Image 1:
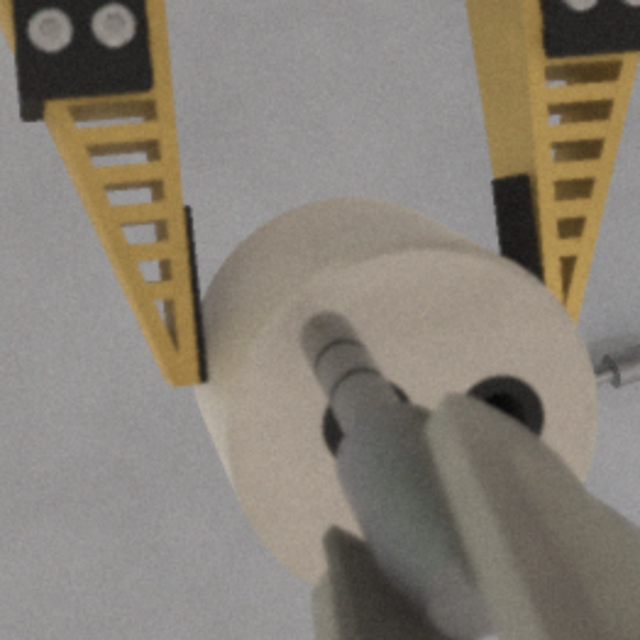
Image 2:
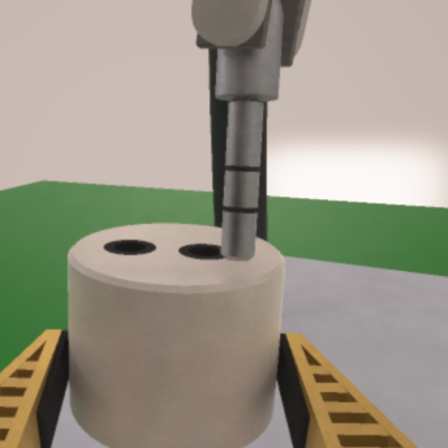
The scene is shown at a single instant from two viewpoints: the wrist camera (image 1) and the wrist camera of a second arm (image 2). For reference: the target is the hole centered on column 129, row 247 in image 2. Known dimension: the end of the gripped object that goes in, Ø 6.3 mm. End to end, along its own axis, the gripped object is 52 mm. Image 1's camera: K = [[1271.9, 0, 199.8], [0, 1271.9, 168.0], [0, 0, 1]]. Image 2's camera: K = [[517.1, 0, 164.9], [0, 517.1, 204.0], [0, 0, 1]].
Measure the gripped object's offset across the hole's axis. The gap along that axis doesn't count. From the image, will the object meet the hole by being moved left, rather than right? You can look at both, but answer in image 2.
Yes
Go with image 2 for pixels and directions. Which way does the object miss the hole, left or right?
right
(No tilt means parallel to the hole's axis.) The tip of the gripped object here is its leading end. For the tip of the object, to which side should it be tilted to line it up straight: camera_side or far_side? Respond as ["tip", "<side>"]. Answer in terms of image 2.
["tip", "far_side"]
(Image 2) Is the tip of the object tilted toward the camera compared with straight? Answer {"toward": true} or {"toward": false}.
{"toward": true}
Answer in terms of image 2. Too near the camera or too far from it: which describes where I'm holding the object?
Too near the camera.
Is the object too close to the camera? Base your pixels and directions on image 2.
Yes.
